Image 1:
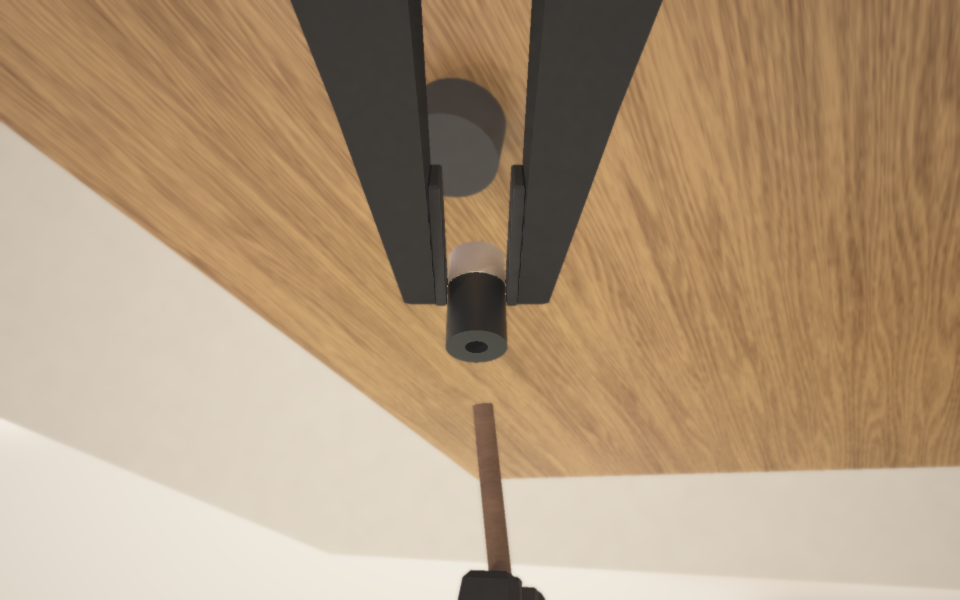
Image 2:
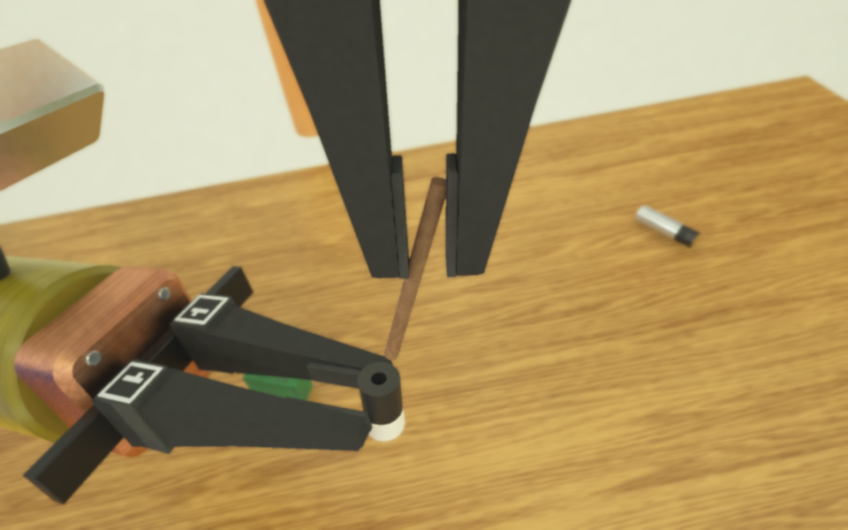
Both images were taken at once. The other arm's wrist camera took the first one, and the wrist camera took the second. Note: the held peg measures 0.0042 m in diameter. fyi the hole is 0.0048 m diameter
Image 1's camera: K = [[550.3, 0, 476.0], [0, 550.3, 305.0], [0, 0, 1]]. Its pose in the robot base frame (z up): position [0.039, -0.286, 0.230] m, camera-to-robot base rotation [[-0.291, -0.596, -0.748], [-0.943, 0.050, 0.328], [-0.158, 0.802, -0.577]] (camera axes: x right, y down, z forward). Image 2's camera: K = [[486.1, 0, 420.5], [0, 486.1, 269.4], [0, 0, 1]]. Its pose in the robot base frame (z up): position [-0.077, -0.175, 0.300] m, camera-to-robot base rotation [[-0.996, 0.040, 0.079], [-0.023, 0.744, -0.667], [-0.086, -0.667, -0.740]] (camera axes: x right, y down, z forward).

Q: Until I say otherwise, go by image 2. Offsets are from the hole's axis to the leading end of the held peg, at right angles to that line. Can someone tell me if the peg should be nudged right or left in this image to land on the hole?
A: It should be nudged left.

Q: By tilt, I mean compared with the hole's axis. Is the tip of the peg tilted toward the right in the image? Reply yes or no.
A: no

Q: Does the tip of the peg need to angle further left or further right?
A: Further right

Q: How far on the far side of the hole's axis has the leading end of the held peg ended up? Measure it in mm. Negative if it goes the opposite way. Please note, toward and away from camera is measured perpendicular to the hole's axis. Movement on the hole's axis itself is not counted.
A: -0.9

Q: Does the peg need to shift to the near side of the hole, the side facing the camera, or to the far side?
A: far

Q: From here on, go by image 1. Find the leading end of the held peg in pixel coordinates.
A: (482, 405)

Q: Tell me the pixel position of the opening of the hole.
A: (476, 347)

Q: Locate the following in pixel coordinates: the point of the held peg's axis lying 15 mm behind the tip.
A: (490, 482)

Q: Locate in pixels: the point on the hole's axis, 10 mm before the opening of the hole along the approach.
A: (476, 390)

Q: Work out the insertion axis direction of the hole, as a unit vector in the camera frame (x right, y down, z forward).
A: [0.00, -0.81, 0.58]

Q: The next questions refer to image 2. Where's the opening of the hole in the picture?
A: (378, 378)

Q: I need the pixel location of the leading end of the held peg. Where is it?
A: (391, 354)

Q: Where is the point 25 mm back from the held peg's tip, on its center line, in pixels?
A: (409, 290)

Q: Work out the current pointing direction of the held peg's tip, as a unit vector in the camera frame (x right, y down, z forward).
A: [-0.22, 0.76, 0.61]

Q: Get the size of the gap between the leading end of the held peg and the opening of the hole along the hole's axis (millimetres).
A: 11.0

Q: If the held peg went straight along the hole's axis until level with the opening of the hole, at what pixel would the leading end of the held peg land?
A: (393, 378)

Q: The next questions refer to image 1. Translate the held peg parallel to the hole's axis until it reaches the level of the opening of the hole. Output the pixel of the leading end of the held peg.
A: (482, 357)
